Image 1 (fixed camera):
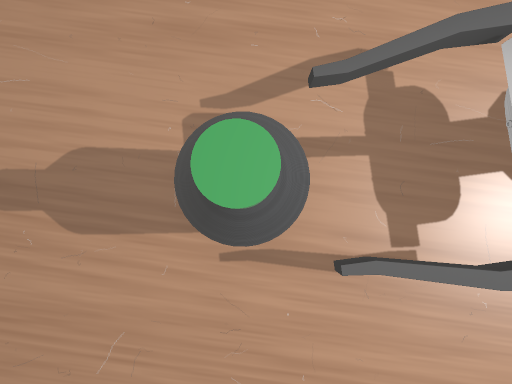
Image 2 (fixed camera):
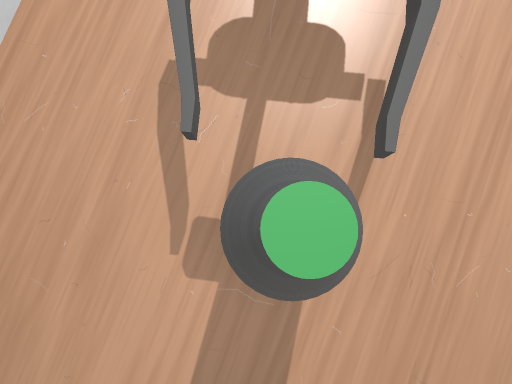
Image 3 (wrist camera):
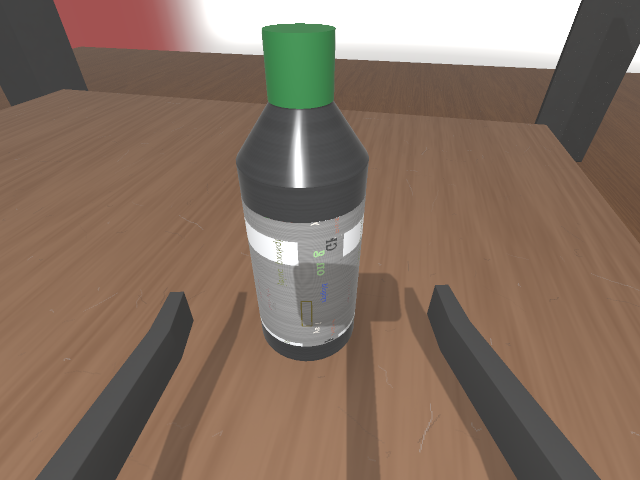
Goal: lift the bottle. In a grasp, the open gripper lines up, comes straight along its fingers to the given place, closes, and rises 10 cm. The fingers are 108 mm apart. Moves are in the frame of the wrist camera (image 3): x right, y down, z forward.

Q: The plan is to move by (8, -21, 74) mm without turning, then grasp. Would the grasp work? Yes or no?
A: Yes

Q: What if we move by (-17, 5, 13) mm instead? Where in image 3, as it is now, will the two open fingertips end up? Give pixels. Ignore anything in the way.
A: (164, 311) and (388, 304)

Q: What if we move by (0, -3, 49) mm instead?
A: (220, 285) and (404, 280)

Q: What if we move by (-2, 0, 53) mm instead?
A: (218, 289) and (398, 284)

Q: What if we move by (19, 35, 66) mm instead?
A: (258, 341) and (428, 336)

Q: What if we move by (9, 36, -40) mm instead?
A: (170, 440) and (495, 427)

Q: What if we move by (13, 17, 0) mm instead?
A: (218, 344) and (459, 336)

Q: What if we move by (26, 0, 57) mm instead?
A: (266, 288) and (443, 284)

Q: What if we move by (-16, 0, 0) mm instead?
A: (152, 306) and (394, 300)
